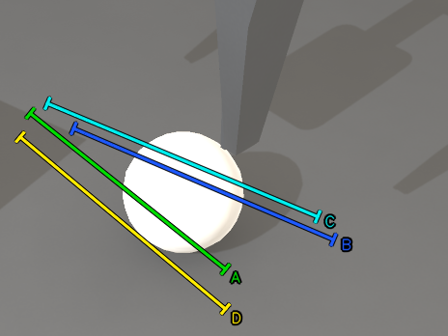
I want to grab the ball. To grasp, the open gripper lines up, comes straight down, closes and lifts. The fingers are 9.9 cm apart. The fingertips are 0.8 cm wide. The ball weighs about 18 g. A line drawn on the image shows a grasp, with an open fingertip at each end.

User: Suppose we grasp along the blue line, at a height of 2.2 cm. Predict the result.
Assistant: It's held firmly, and lifts cleanly.
